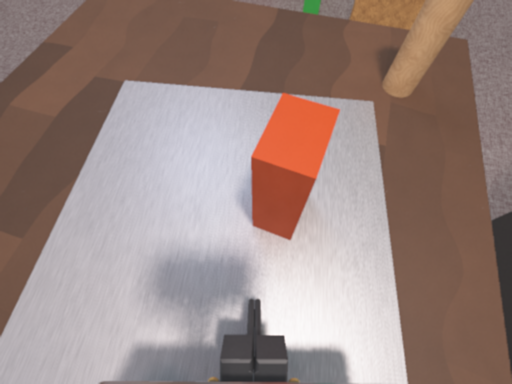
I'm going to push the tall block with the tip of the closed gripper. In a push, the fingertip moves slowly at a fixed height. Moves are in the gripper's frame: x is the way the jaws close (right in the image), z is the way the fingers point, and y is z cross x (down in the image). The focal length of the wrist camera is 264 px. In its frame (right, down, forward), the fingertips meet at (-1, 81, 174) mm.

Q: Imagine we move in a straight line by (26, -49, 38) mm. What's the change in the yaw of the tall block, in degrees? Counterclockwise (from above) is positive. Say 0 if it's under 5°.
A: 15

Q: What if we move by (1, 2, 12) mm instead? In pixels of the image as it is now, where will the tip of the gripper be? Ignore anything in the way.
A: (255, 306)

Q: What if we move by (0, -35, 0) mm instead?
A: (255, 265)

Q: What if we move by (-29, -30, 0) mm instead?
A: (209, 271)

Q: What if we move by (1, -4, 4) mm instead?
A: (255, 304)

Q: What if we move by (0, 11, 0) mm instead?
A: (254, 329)
